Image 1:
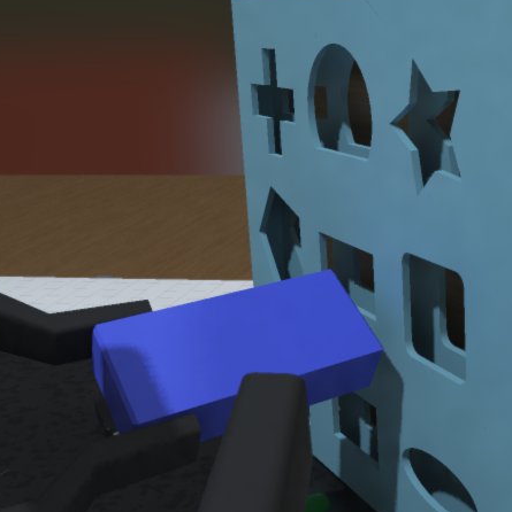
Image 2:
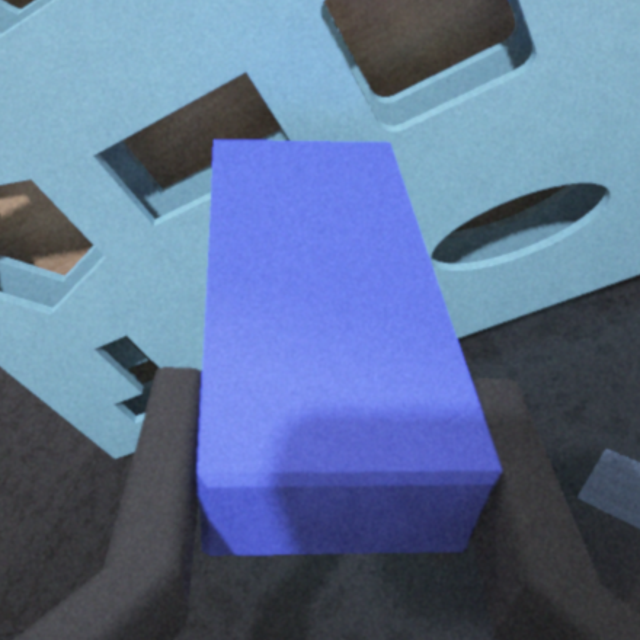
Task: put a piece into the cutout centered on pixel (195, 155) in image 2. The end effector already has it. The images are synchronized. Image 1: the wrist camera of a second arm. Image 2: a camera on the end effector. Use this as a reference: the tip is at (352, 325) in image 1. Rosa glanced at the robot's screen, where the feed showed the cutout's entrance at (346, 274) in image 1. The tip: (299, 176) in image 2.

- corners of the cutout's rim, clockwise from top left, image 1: (318, 231), (372, 254), (376, 321), (322, 291)
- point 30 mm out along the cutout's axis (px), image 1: (270, 289)
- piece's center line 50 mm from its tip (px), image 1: (216, 364)
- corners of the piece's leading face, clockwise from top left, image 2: (219, 142), (383, 144), (372, 208), (220, 206)
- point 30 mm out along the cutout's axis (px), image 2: (181, 233)
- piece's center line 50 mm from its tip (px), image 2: (320, 338)
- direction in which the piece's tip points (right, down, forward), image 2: [-0.03, -0.64, 0.77]
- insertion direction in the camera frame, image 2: [0.02, -0.64, 0.77]
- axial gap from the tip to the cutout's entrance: 9 mm
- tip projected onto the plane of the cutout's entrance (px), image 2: (298, 155)
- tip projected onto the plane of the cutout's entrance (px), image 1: (375, 320)
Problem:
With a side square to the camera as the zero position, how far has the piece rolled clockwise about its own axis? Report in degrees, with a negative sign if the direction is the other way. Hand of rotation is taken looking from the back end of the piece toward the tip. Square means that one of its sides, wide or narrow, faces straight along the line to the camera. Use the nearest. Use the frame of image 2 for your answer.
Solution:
10
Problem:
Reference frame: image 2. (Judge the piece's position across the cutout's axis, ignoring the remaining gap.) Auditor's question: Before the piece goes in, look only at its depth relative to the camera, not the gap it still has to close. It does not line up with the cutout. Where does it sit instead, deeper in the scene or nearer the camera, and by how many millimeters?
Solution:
Nearer the camera, 2 mm
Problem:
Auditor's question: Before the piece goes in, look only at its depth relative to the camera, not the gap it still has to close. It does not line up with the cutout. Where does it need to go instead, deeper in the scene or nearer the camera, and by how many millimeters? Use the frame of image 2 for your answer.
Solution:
Deeper in the scene, 2 mm
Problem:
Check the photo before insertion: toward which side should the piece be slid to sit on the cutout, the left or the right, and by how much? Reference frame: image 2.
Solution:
The left, 24 mm
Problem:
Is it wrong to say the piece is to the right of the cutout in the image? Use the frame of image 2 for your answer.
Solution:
No
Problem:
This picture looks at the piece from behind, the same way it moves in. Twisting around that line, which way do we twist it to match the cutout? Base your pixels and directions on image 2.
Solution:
Counterclockwise.
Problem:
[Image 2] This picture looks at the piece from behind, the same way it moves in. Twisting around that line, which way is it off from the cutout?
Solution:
Clockwise.
